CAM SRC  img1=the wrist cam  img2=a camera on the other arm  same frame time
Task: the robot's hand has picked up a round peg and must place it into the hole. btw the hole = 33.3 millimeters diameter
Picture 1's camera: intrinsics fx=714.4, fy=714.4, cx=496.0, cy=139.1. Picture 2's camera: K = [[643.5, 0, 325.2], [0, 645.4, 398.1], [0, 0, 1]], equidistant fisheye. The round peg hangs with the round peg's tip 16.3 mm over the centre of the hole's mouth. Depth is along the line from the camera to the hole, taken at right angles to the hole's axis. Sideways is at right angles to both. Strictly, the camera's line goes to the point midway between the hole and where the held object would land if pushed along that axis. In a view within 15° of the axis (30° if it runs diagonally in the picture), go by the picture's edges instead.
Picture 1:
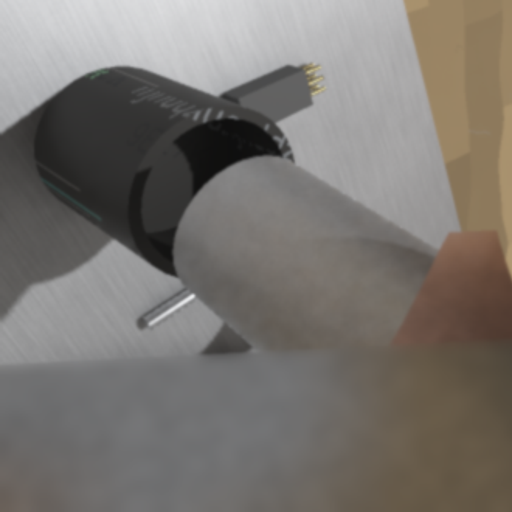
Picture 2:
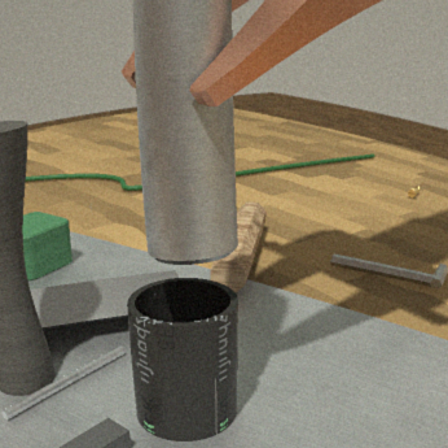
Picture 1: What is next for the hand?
Tilt the round peg's back end 5° toward the top of the picture and 4° nearer to the camera, pivoting on its tip. Shift the round peg 3.2 mm toward the top of the picture and 3.4 mm further from the camera. Then slide it straight in.
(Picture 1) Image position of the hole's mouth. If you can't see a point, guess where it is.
(220, 194)
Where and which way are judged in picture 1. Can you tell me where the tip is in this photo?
(243, 225)
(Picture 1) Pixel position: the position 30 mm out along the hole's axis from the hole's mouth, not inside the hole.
(306, 239)
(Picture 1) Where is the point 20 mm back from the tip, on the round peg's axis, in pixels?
(306, 270)
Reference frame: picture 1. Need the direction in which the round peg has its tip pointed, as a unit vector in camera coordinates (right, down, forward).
[-0.76, -0.35, 0.55]
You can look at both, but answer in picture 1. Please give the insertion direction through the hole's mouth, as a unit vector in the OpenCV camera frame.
[-0.77, -0.24, 0.59]
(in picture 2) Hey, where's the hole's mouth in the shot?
(182, 300)
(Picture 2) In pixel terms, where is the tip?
(193, 252)
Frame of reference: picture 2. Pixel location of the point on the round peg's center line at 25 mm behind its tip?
(188, 179)
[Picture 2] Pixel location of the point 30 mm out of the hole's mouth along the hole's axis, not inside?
(181, 217)
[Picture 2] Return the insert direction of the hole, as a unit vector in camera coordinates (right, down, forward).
[-0.08, 0.82, 0.56]
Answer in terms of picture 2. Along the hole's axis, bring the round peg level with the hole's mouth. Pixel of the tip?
(193, 296)
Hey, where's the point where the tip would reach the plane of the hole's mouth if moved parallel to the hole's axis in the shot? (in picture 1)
(199, 200)
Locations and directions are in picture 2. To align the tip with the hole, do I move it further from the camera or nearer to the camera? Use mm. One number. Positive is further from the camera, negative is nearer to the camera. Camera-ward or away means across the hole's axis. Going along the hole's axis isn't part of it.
-2.6
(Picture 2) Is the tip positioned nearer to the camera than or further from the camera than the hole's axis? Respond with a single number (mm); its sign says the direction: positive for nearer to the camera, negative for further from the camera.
-2.6
